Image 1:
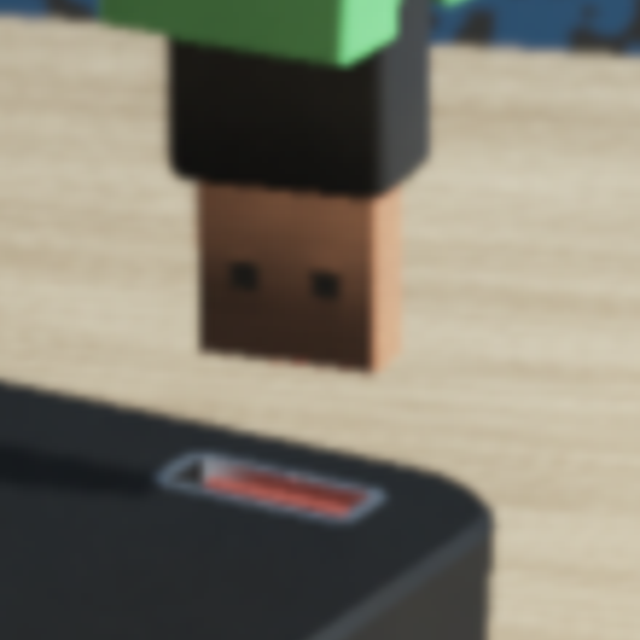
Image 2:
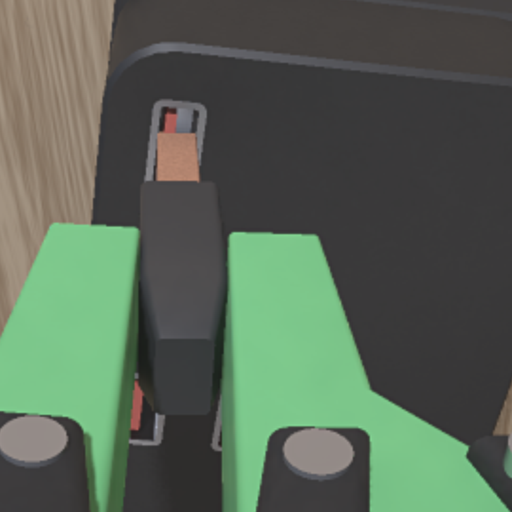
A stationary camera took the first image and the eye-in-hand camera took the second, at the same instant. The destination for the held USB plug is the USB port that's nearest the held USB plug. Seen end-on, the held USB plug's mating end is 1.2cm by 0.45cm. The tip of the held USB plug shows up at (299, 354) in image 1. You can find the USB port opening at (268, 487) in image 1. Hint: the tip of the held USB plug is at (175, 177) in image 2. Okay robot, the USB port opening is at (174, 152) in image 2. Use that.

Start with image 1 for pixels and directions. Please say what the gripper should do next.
Tilt the held USB plug's rear end 3 deg to the right, pivoting on its leading end. Turn it 4 deg clockwise, as seen from its rear end. Shift the held USB plug 2 mm to the left and 1 mm further from the camera. Then guide it straight in.
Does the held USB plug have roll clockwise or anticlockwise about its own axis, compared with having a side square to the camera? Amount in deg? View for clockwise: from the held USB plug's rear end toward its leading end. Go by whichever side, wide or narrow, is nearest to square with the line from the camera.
Clockwise, 23 deg
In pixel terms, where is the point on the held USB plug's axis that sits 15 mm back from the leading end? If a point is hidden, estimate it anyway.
(297, 128)
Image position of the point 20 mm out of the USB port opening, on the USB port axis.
(282, 190)
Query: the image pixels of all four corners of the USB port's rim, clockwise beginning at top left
(165, 479), (200, 458), (373, 495), (339, 517)
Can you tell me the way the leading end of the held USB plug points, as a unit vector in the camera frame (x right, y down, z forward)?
[0.09, 0.93, 0.35]
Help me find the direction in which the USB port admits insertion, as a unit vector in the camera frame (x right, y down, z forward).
[0.04, 0.94, 0.35]
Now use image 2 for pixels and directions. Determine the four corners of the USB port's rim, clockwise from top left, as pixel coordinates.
(161, 106), (199, 110), (188, 196), (150, 192)
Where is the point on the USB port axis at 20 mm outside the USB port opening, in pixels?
(172, 238)
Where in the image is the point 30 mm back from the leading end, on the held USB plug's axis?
(182, 347)
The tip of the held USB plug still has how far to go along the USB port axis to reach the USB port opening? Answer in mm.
9 mm
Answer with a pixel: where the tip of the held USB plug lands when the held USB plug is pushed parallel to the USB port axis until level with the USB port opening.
(175, 140)
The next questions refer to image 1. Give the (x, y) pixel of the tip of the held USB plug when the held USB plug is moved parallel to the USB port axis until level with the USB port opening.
(292, 492)
